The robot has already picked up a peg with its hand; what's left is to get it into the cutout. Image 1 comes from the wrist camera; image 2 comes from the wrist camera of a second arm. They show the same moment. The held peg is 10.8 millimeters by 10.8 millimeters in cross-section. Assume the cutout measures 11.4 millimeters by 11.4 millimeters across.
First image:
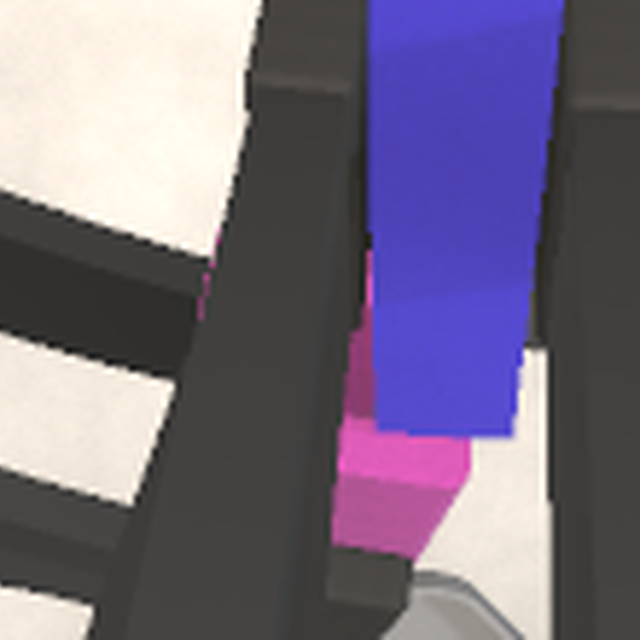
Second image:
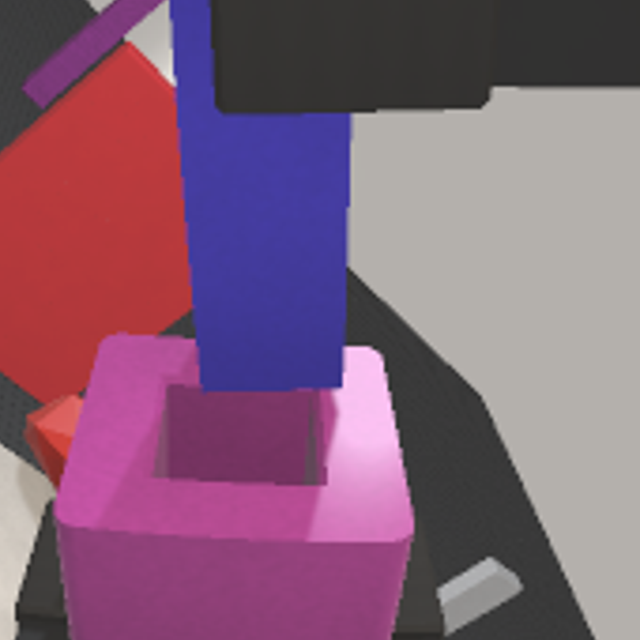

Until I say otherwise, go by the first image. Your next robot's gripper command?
Tilt the peg's back end 10° right and 2° closer to the camera, pivoting on its tip. Shift the peg 9.3 mm left. Then push it straight in.
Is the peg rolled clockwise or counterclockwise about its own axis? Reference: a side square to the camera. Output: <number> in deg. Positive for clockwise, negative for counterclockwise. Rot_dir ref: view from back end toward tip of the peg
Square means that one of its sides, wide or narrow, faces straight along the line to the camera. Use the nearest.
0
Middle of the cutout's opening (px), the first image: (337, 351)
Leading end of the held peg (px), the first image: (446, 385)
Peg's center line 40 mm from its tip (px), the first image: (461, 83)
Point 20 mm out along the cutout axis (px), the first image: (373, 240)
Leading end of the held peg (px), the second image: (270, 345)
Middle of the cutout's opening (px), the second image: (237, 426)
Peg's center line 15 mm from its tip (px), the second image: (266, 191)
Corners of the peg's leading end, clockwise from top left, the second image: (206, 304), (332, 301), (342, 390), (201, 394)
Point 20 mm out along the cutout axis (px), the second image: (249, 176)
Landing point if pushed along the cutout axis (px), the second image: (269, 359)
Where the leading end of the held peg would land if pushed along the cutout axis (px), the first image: (443, 392)
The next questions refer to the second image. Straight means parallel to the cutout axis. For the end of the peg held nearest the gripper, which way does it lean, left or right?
left
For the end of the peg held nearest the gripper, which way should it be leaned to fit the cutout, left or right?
right
